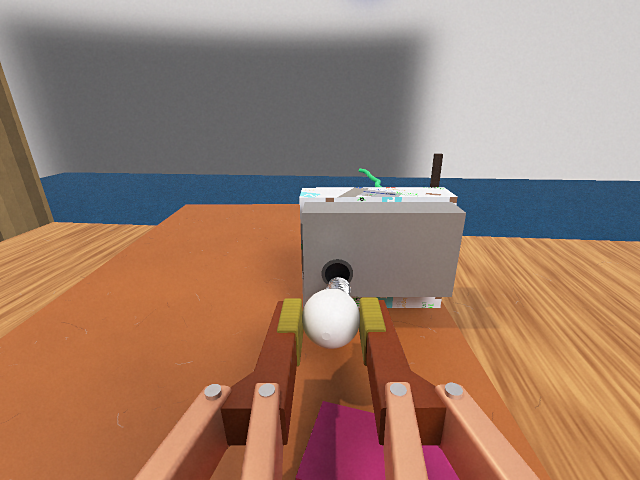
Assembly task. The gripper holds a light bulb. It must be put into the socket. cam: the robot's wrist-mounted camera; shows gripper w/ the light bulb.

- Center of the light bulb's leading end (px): (339, 287)
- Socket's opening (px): (337, 274)
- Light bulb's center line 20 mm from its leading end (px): (333, 309)
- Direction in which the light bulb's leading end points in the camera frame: [0.18, -0.38, 0.91]
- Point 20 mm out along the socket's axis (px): (338, 293)
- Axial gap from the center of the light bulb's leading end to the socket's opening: 13 mm
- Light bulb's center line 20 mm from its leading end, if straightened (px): (340, 310)
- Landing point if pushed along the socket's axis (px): (338, 274)
